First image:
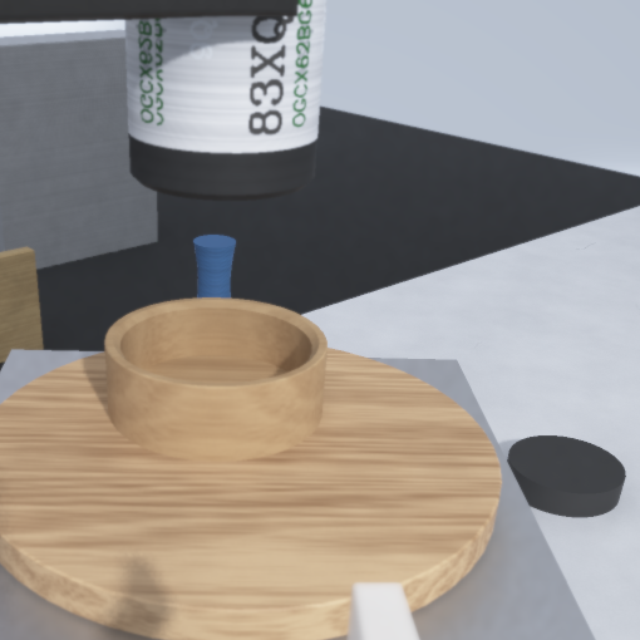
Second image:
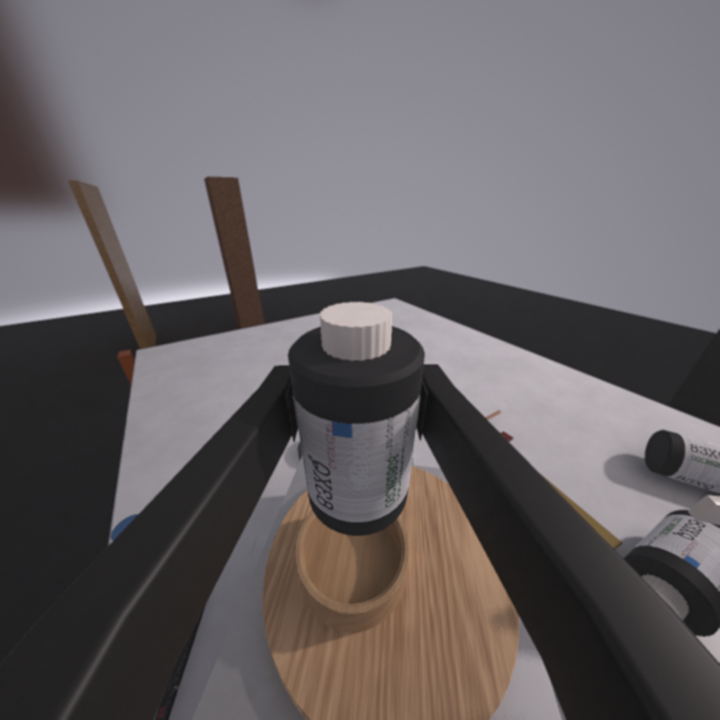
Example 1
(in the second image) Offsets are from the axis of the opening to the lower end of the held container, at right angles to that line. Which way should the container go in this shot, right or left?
It should go left.
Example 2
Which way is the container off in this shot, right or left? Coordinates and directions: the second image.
It's off to the right.
